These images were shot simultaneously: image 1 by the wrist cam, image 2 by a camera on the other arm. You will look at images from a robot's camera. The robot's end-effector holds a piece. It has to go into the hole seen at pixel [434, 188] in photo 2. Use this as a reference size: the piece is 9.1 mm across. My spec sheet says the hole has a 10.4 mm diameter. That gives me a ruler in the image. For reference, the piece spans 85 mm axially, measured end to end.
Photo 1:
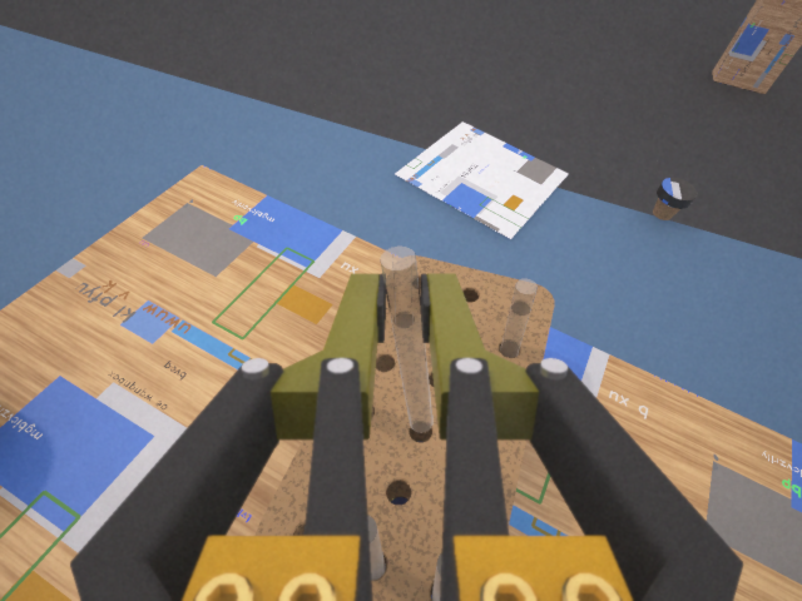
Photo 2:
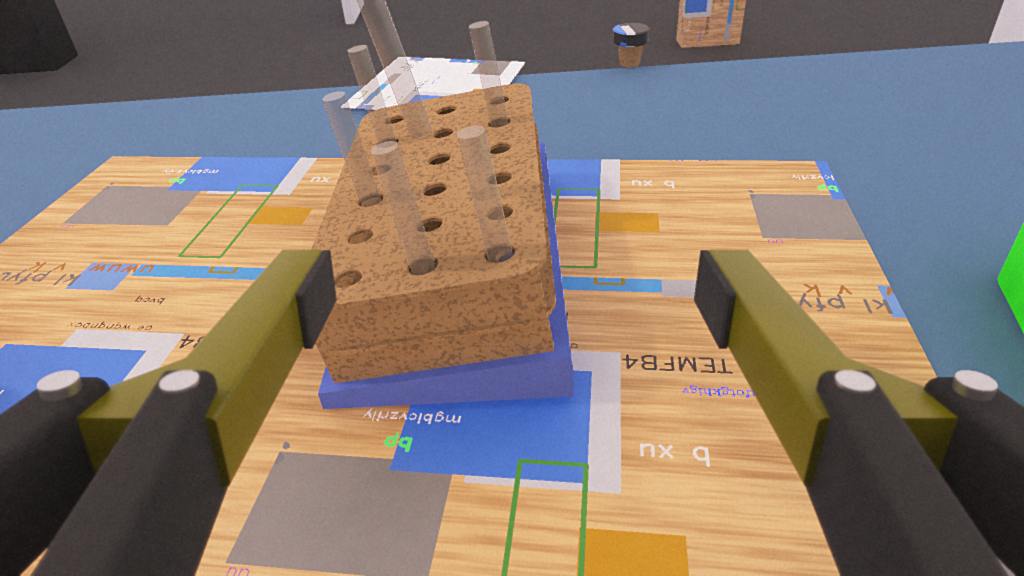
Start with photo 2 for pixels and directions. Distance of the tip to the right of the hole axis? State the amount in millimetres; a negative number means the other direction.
1.3
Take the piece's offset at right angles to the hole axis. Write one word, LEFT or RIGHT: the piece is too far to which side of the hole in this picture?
RIGHT
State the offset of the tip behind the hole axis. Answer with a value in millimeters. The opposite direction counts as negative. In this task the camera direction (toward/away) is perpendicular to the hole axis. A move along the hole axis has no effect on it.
-10.6
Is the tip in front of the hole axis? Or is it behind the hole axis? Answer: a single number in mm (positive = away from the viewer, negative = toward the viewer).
-10.6
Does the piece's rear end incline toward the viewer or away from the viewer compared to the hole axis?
Away
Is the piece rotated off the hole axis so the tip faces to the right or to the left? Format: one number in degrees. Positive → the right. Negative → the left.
5
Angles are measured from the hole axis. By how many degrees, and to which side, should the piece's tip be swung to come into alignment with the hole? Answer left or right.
5 degrees, left
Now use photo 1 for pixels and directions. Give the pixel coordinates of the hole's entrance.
(420, 430)
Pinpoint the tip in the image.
(421, 423)
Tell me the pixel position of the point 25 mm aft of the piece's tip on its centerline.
(416, 387)
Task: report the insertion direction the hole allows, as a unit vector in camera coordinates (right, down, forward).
[0.02, 0.64, 0.77]
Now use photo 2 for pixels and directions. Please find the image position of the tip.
(421, 132)
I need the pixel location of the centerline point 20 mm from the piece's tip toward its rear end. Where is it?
(402, 83)
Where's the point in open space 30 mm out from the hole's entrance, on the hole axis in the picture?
(415, 123)
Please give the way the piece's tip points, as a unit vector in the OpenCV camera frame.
[0.27, 0.77, 0.57]
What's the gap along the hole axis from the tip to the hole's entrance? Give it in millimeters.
30.1 mm
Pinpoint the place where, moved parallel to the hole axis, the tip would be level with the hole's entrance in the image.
(440, 199)
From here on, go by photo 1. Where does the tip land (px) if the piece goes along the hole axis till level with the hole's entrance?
(420, 454)
